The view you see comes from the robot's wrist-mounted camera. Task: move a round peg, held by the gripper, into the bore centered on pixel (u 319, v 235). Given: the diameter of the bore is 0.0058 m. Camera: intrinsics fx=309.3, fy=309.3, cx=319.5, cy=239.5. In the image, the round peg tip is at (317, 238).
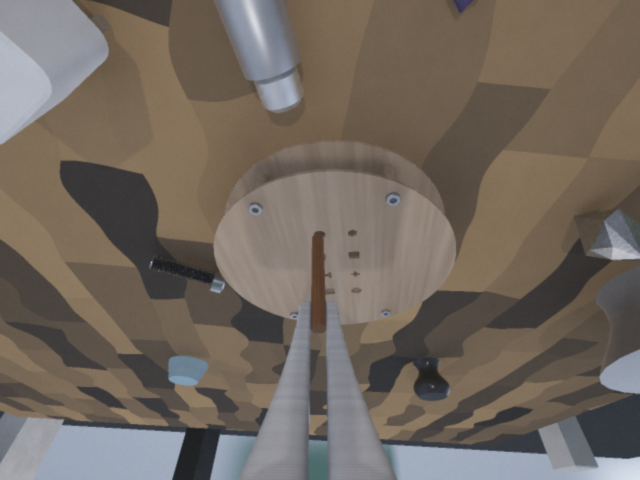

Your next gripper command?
Tilt the round peg's rear end 2.4° left and 7.6° to the far side, pivoting on its tip. Shift the round peg 0.8 mm right and 8.5 mm to the far side. Then slide it straight in.
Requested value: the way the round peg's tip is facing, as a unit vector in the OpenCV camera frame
[-0.01, -0.64, 0.77]
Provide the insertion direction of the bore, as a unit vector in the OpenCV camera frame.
[0.04, -0.74, 0.68]
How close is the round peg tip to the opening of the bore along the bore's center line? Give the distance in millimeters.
10.2 mm
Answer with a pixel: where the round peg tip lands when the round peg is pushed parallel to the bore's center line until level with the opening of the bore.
(318, 222)
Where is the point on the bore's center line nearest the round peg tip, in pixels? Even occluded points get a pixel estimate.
(318, 250)
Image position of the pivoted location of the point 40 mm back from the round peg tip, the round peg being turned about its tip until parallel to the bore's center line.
(313, 319)
